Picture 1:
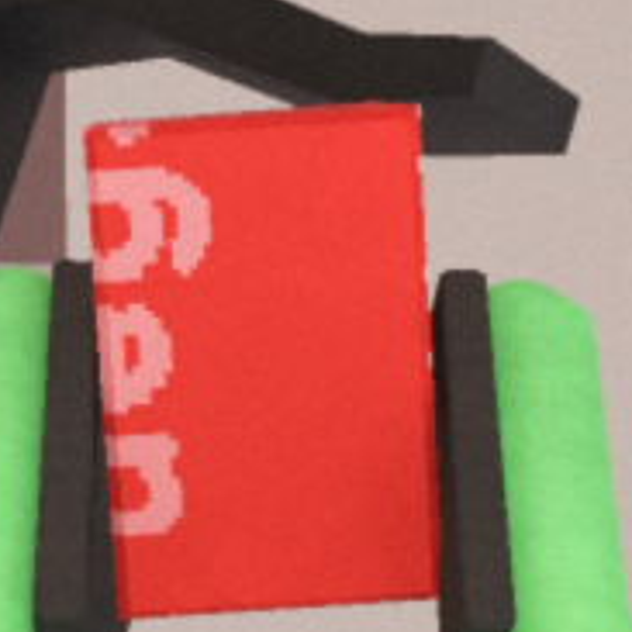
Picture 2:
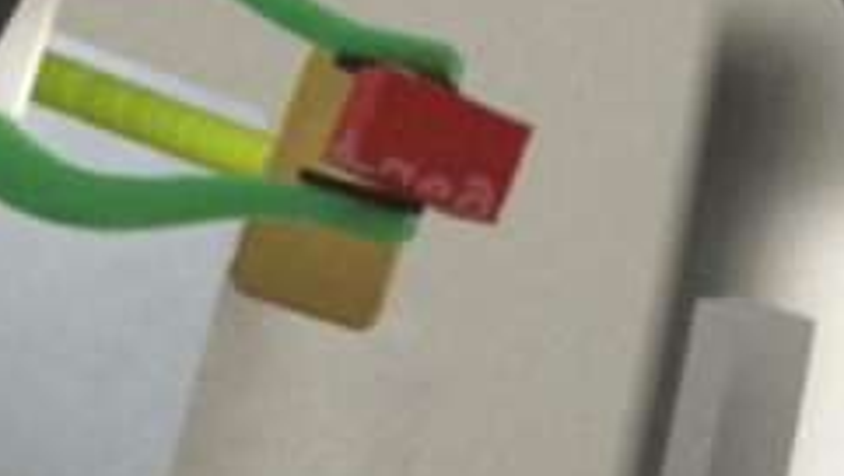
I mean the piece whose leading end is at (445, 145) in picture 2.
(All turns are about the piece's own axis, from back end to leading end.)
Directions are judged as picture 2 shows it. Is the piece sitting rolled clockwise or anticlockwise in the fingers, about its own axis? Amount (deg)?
5 degrees clockwise

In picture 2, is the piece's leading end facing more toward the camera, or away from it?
Toward

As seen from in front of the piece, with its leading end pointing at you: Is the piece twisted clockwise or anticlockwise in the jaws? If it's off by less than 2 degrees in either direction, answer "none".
Clockwise

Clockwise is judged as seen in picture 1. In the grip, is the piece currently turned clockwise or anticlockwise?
Anticlockwise
